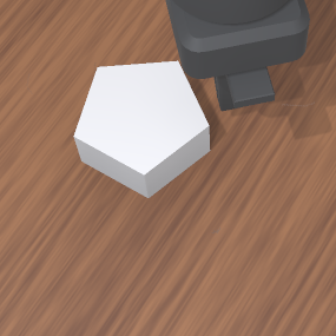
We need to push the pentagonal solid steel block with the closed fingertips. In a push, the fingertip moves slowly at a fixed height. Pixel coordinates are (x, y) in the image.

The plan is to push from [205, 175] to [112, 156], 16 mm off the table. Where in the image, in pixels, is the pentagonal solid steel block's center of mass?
[142, 125]

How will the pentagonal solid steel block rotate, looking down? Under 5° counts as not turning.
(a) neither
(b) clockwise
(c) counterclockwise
b
